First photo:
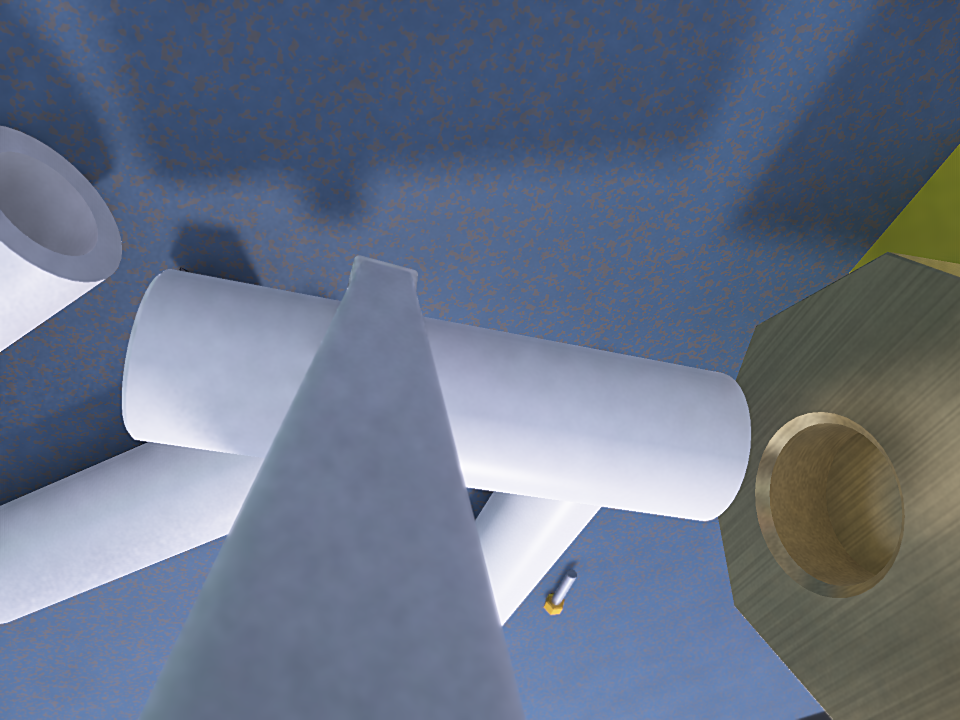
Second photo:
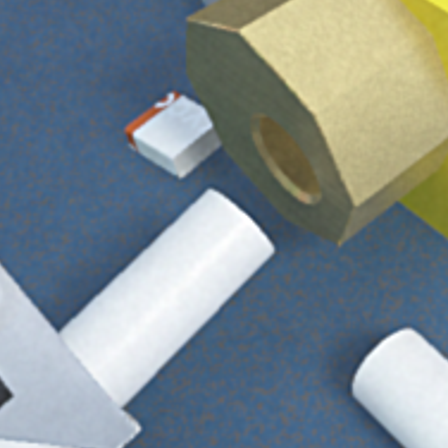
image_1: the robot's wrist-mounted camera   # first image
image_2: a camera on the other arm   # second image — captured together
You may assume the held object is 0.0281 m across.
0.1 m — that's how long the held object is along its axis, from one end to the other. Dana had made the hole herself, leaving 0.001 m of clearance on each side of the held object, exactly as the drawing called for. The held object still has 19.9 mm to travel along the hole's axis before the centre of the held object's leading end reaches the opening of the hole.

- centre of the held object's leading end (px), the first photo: (707, 445)
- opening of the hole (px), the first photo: (821, 502)
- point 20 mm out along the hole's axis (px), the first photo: (736, 503)
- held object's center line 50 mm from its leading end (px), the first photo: (450, 403)
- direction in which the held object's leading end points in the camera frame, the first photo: [0.97, 0.17, 0.19]
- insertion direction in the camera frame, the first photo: [0.93, 0.07, 0.36]
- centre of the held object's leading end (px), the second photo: (241, 221)
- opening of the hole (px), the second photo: (284, 159)
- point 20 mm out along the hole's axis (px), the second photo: (233, 195)
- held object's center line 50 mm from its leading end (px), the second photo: (119, 341)
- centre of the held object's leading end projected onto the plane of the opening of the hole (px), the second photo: (290, 185)
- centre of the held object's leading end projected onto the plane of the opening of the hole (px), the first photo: (788, 447)

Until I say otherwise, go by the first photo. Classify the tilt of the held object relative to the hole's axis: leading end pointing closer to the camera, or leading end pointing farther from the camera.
closer

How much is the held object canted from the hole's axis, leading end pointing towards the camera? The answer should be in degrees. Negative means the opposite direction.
9

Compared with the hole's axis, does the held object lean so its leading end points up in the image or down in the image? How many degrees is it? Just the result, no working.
down, 8°

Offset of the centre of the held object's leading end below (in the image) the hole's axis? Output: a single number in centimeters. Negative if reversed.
-1.05

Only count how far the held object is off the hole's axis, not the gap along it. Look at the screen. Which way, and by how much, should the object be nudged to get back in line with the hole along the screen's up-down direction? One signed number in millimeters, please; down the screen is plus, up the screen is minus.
+10.5 mm

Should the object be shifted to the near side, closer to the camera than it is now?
Yes

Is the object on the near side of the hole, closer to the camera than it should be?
No
